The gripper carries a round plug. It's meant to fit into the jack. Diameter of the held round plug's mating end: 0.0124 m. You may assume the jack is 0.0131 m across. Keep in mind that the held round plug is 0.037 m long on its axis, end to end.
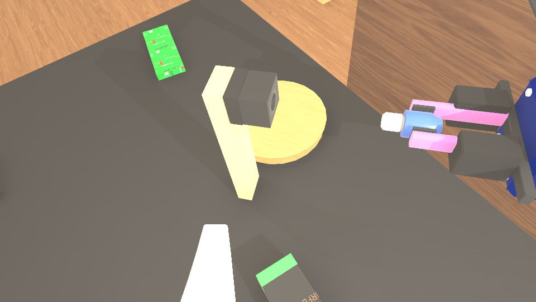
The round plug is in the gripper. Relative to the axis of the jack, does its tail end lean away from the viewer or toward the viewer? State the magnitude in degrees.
0°
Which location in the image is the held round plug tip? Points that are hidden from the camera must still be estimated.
[381, 120]
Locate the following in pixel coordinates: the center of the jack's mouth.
[273, 101]
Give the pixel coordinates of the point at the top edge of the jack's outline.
[274, 92]
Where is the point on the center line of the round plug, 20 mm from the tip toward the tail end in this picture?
[412, 124]
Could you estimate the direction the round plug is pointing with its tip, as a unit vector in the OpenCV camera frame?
[-0.97, -0.15, 0.21]
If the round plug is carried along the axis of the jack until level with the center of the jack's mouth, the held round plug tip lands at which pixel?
[274, 107]
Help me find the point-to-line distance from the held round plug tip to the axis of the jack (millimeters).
6.9 mm
